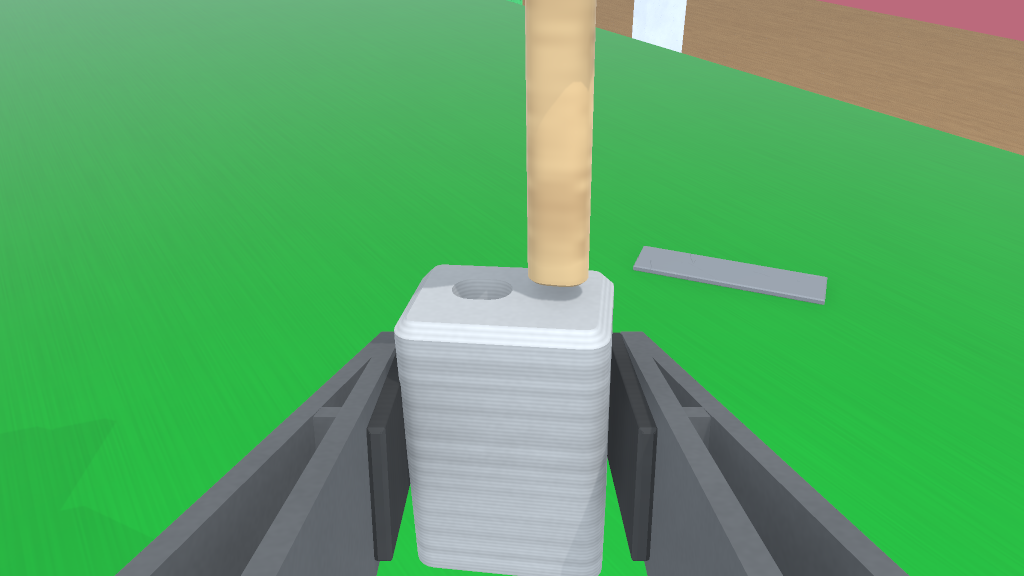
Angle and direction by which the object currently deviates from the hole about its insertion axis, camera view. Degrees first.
4° clockwise
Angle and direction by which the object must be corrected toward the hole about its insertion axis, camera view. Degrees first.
4° counterclockwise
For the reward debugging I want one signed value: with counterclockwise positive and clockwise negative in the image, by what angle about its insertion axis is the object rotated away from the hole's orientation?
-4°
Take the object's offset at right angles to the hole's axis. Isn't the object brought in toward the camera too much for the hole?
Yes
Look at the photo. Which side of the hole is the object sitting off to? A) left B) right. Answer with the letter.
B
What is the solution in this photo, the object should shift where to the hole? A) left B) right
A
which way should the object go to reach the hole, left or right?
left
